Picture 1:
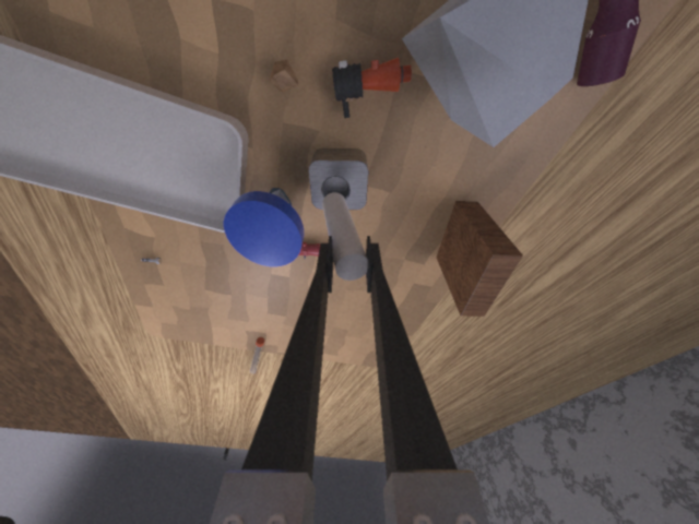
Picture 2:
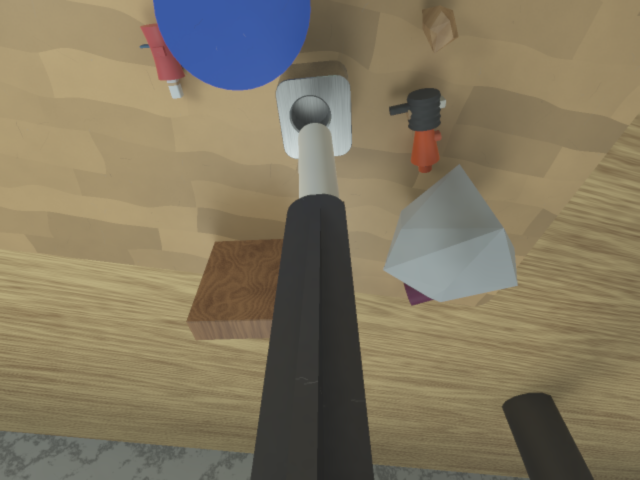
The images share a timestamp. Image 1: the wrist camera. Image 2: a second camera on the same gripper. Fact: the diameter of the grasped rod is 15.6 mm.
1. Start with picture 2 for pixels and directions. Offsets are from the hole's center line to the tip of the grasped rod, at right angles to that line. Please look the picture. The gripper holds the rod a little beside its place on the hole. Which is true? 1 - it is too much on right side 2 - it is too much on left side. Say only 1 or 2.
1
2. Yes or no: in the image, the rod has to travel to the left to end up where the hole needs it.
Yes
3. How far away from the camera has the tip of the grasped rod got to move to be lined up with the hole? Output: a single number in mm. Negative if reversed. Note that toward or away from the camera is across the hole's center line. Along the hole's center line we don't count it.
+0.3
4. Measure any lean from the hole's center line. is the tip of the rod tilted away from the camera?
no
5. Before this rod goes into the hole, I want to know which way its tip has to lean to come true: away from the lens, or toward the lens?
Away from the lens
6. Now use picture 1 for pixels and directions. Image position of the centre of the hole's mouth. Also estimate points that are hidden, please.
[335, 190]
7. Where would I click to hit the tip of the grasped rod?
[334, 203]
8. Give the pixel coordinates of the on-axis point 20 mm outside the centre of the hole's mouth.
[334, 202]
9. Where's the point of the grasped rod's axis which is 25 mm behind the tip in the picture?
[339, 222]
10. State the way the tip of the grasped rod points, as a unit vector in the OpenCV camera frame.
[-0.17, -0.61, 0.77]
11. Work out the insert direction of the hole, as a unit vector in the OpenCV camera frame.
[0.00, -0.65, 0.76]
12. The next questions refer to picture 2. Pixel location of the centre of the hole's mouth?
[310, 116]
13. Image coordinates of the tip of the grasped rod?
[315, 138]
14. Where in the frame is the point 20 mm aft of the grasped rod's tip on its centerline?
[316, 165]
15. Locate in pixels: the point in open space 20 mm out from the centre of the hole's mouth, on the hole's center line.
[309, 132]
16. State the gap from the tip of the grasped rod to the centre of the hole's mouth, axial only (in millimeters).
27.0
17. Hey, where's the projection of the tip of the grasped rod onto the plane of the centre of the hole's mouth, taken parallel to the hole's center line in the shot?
[315, 116]
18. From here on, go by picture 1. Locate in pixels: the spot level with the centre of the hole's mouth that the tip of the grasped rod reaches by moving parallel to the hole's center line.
[335, 186]
